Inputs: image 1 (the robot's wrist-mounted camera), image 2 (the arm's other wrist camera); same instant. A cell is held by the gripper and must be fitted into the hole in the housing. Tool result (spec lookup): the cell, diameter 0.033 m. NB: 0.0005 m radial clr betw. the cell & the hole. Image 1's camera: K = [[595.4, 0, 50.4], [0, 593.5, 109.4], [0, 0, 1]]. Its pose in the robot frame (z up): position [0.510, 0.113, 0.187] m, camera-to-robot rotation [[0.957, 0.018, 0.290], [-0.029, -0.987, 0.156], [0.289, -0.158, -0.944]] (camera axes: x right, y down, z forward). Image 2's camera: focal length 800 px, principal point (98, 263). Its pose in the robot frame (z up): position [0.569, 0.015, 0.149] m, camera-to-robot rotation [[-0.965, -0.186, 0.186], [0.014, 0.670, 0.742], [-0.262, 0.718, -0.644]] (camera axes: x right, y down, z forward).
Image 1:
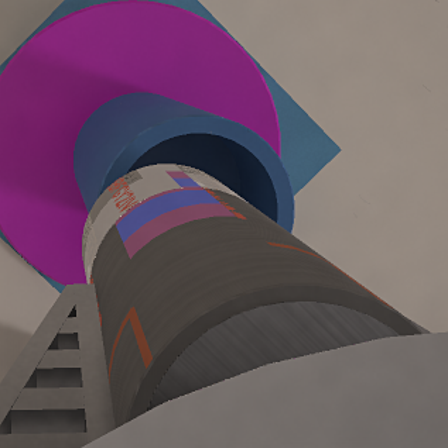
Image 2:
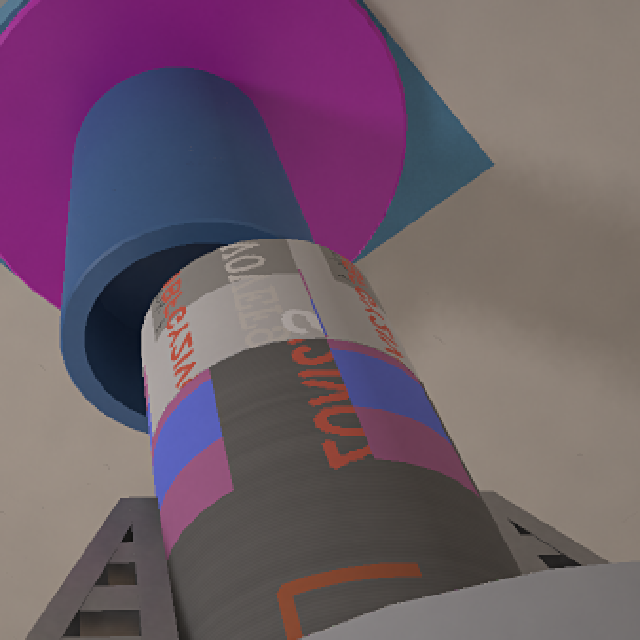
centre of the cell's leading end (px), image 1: (165, 245)
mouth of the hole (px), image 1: (196, 214)
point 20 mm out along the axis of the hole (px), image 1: (229, 247)
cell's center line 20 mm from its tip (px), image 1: (189, 284)
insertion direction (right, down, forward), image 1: [-0.04, -0.10, 0.99]
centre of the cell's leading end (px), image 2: (259, 336)
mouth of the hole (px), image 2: (199, 340)
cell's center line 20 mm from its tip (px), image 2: (290, 442)
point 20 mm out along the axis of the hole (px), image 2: (214, 439)
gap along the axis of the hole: 5.0 mm
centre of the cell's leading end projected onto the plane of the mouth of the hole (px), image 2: (253, 315)
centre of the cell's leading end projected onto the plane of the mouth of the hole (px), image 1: (159, 237)
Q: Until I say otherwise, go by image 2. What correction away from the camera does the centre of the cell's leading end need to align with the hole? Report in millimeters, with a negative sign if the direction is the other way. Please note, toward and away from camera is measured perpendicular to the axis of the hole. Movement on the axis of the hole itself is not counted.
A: 2.7
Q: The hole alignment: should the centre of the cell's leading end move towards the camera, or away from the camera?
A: away
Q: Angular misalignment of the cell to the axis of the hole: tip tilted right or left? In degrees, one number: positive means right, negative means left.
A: -1
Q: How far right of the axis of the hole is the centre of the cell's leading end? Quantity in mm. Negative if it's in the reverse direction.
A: 8.4
